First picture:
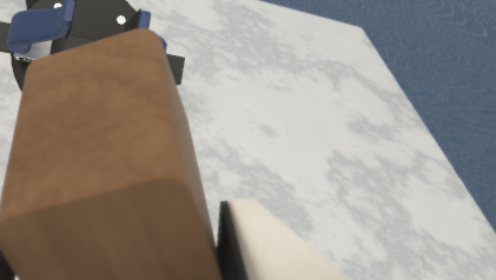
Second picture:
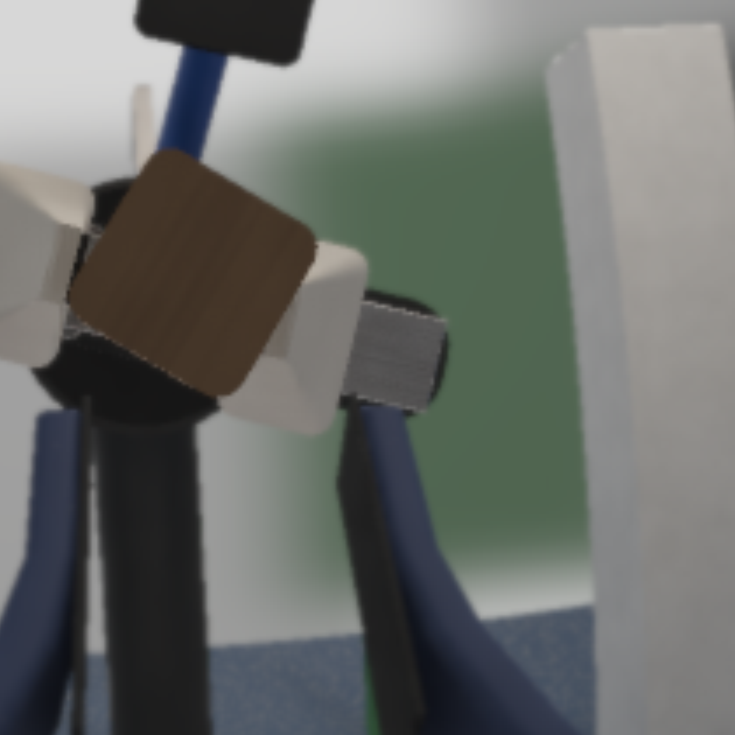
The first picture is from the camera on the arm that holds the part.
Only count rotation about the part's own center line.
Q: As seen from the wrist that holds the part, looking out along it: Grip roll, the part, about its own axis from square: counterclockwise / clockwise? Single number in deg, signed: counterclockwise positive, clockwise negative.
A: +17

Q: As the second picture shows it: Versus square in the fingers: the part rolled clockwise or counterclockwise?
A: Clockwise

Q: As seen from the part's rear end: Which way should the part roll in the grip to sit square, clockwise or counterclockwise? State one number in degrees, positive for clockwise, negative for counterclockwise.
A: +17

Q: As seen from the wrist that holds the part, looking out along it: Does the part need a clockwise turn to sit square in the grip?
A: Yes
